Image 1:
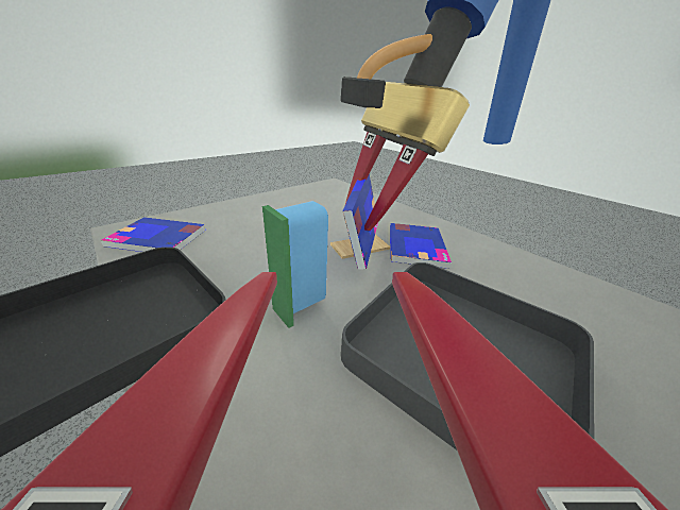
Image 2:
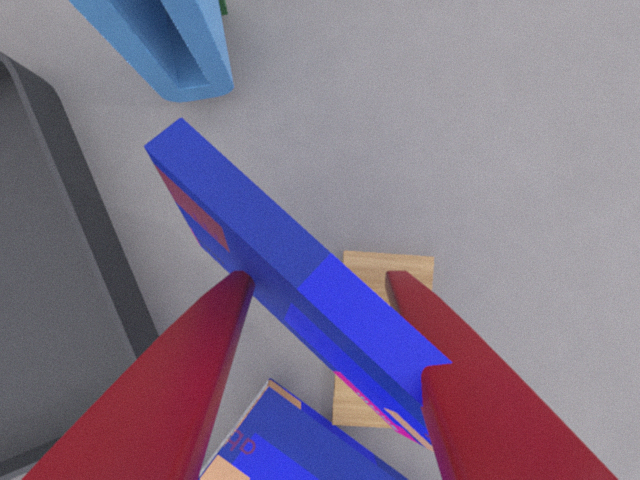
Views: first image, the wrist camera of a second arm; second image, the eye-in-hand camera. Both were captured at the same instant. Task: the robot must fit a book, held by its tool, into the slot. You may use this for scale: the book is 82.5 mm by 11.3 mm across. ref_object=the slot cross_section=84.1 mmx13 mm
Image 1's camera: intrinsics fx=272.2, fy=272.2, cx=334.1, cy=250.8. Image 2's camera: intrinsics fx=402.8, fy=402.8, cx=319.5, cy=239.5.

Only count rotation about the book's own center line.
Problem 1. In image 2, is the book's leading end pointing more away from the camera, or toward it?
Away
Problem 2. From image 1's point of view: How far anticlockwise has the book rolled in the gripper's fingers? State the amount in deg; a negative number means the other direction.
11
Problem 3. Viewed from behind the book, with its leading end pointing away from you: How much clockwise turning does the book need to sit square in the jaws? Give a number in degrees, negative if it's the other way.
-11
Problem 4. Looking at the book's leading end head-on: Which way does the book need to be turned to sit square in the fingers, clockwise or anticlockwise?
Clockwise
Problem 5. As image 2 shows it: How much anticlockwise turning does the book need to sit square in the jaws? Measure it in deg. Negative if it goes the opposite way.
11
